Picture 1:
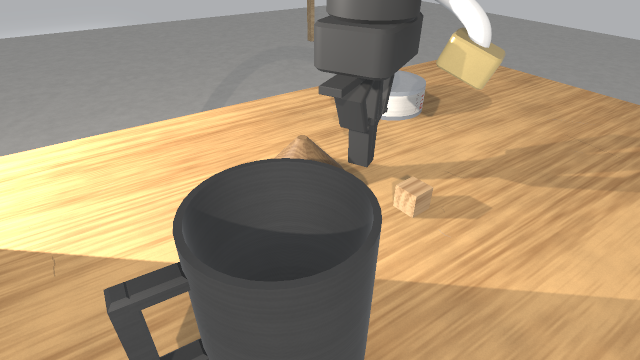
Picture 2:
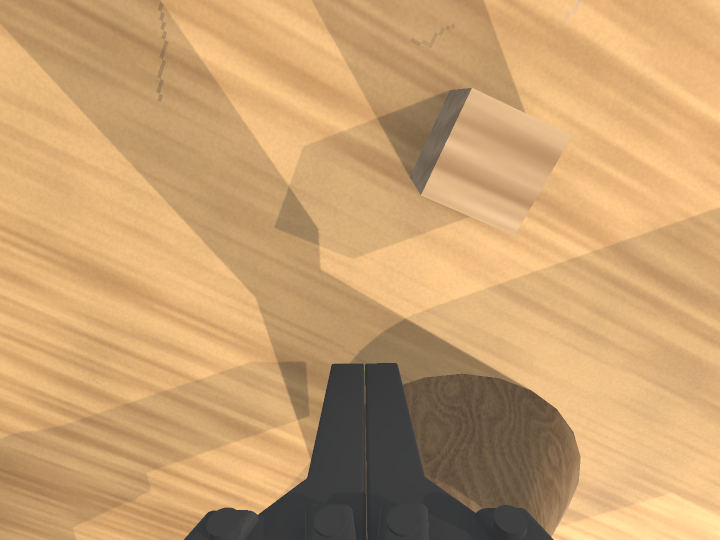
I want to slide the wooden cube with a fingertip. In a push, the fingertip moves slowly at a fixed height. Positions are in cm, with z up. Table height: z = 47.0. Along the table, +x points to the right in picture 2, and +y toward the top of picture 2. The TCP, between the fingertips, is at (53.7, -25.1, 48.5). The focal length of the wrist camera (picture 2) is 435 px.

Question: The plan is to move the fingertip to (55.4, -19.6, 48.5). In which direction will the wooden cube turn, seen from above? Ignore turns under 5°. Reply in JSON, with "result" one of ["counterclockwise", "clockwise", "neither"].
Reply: {"result": "clockwise"}

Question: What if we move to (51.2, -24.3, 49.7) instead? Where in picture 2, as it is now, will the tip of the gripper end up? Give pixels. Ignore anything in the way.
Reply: (248, 400)

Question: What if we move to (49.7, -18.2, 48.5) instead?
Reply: (151, 92)

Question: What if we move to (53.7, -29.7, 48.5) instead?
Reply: (364, 529)

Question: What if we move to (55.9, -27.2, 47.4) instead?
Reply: (438, 432)

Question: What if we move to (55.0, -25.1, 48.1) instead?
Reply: (415, 386)

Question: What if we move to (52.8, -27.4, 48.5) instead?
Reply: (328, 468)
